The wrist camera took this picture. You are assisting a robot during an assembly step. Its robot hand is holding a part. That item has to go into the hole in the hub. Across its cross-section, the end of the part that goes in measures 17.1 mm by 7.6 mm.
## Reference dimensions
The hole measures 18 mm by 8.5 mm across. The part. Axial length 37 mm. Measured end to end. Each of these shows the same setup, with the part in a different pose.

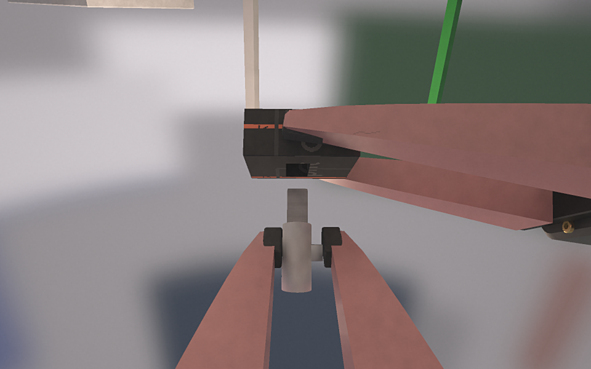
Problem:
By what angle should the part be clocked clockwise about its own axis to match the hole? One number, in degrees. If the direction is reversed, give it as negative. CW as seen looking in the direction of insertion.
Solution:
+1
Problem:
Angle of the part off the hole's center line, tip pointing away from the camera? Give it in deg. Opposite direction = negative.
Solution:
-2
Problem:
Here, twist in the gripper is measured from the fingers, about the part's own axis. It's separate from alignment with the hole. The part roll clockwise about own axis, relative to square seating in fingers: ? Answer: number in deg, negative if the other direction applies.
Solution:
0

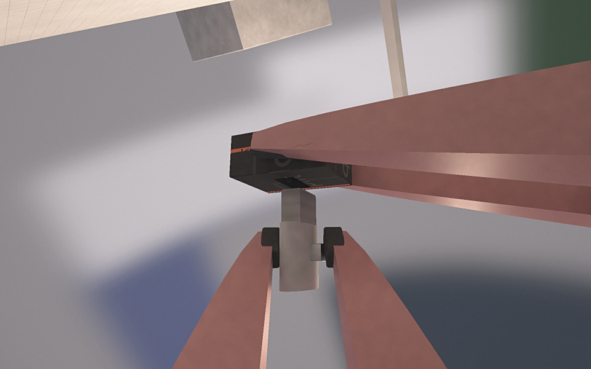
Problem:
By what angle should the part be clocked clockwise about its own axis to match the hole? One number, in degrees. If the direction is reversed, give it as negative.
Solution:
-2
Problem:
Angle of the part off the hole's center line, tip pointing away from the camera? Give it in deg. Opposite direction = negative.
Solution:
-2
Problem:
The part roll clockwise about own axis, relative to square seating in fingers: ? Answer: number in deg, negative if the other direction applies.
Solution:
-23

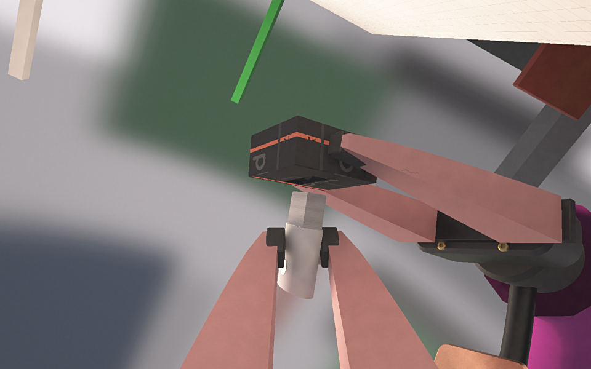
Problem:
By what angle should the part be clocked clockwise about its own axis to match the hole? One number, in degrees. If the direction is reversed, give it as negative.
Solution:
+16
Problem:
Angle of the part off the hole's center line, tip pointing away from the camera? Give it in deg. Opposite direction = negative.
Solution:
-7
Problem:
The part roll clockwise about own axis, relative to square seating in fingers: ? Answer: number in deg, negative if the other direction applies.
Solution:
+19

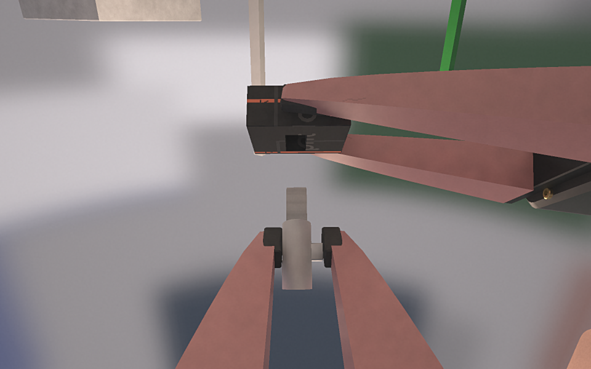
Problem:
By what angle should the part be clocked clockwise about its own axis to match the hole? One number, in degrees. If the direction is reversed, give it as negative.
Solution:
0
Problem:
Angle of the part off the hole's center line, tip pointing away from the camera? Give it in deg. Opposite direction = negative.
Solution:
0
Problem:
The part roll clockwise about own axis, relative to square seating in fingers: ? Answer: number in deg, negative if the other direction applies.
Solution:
0

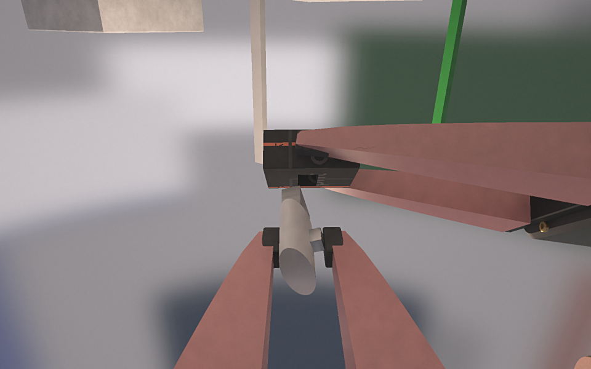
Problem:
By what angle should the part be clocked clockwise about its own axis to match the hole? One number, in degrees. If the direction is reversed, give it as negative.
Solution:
+15
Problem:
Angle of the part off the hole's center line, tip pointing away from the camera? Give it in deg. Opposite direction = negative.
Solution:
+35
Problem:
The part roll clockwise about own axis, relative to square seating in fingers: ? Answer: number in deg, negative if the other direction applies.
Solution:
-15

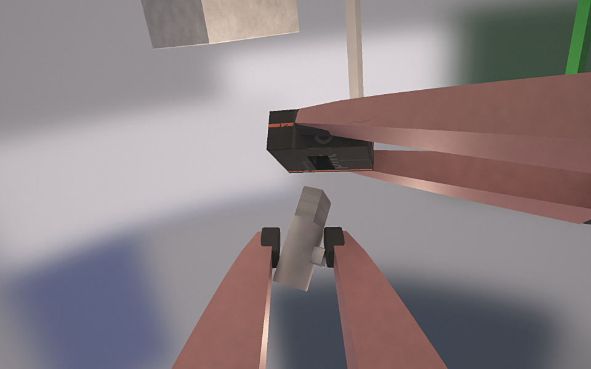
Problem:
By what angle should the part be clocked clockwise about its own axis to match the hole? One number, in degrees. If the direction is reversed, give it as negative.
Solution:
+1
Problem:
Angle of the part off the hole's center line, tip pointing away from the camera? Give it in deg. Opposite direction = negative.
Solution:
+1
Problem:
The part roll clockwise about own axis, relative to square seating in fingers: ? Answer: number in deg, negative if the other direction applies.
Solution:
-17

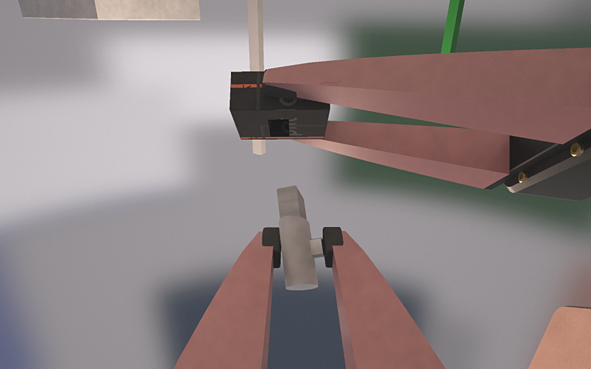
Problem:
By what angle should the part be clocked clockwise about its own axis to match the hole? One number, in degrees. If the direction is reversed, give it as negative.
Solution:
+11
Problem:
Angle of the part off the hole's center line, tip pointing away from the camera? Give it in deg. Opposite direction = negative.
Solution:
+6
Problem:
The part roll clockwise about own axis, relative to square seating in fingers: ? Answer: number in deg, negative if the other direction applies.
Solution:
-11

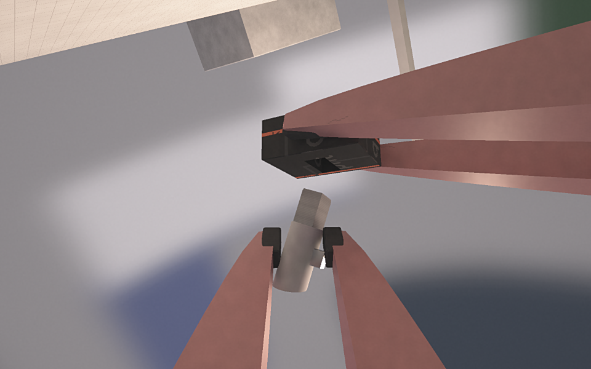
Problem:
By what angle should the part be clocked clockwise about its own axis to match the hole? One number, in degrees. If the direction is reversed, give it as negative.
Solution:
-11
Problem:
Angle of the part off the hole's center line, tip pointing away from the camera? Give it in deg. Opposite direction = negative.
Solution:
-7
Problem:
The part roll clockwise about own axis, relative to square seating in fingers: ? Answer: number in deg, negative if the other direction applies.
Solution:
-18
